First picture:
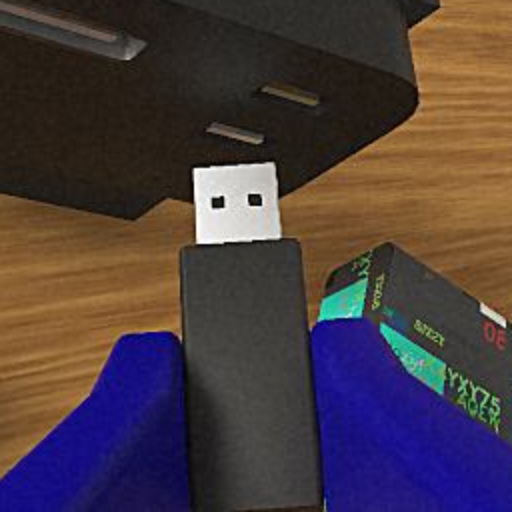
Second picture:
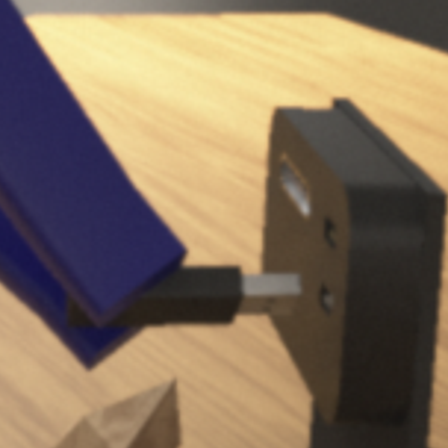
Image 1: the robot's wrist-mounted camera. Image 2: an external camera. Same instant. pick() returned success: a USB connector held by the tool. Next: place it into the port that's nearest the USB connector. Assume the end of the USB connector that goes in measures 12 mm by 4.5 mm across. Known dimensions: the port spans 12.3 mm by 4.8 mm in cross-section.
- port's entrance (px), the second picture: [325, 299]
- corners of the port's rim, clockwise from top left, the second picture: [321, 280], [331, 296], [330, 319], [319, 302]
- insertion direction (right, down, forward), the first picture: [-0.06, -0.81, 0.58]
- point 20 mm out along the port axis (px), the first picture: [247, 266]
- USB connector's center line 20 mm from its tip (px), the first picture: [243, 306]

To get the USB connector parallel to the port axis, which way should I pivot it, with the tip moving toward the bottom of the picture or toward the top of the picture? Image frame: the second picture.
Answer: down

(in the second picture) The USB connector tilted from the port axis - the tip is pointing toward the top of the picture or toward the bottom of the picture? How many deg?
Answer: 1.9° up

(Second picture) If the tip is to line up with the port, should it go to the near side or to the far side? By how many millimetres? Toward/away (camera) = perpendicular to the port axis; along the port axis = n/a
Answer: 1 mm to the near side
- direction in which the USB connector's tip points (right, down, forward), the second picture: [0.99, -0.01, 0.16]
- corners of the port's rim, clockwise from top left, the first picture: [195, 135], [213, 122], [280, 140], [262, 153]
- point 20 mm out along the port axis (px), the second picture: [227, 298]
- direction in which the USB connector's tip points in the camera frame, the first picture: [-0.07, -0.83, 0.55]
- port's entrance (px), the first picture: [238, 138]
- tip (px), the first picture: [234, 170]
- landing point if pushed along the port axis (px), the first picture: [232, 134]
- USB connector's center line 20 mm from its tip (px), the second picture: [197, 295]
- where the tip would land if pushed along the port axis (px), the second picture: [324, 294]
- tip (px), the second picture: [295, 294]

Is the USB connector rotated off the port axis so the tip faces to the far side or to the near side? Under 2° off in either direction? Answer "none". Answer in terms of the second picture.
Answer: none

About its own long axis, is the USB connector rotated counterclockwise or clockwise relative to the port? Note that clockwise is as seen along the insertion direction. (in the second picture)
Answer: counterclockwise

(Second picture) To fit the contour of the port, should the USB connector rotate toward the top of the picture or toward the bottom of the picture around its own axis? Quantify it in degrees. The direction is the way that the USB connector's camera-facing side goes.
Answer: 36.6° down

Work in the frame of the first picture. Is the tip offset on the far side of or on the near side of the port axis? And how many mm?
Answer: 1 mm to the near side
